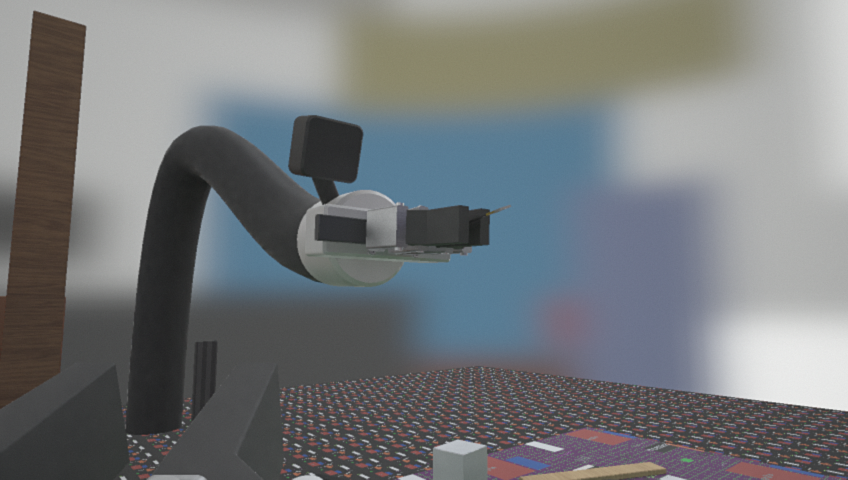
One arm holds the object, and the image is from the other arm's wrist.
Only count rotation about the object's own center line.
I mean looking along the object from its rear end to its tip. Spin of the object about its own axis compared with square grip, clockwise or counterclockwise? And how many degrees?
19° clockwise
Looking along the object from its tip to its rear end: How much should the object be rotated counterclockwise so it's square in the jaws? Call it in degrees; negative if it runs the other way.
-19
